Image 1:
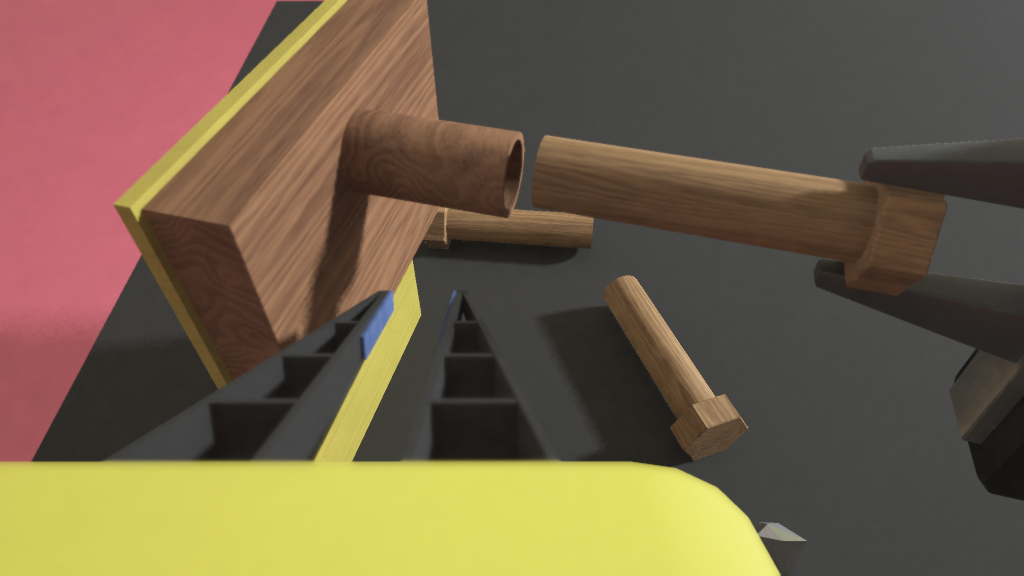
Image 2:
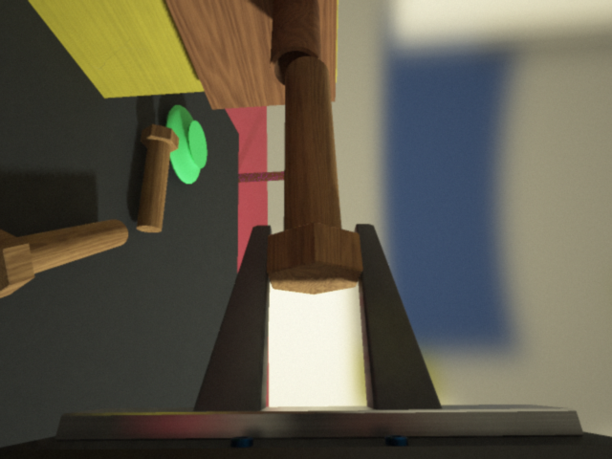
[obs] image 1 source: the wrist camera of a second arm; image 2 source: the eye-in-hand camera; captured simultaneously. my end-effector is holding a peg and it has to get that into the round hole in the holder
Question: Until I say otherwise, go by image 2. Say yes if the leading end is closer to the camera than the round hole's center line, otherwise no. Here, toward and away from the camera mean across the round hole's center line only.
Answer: yes
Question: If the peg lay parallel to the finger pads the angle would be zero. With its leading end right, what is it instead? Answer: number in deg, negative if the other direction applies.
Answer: -1
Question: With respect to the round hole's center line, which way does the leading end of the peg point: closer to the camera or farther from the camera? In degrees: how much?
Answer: 1° farther
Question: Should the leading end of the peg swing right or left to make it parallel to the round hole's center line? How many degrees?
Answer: 1° right
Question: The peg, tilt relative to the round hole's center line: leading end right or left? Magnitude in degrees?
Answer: 1° left
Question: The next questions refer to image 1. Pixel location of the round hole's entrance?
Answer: (513, 175)
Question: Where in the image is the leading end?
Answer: (540, 171)
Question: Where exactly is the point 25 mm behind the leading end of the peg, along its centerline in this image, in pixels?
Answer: (628, 186)
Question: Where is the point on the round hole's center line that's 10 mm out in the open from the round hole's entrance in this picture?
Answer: (546, 180)
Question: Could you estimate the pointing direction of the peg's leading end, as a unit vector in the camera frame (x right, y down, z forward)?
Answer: [-0.96, -0.19, 0.20]
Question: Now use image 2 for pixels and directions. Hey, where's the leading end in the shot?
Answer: (307, 76)
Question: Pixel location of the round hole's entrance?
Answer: (296, 70)
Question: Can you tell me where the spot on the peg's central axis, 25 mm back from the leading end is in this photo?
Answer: (308, 115)
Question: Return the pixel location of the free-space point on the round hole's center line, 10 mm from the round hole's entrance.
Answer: (296, 85)
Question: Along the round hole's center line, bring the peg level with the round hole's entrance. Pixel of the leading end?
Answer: (306, 63)
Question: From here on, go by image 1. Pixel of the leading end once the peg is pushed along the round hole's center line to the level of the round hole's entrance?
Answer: (510, 167)
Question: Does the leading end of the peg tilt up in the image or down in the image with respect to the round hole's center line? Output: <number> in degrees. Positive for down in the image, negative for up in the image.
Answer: 0
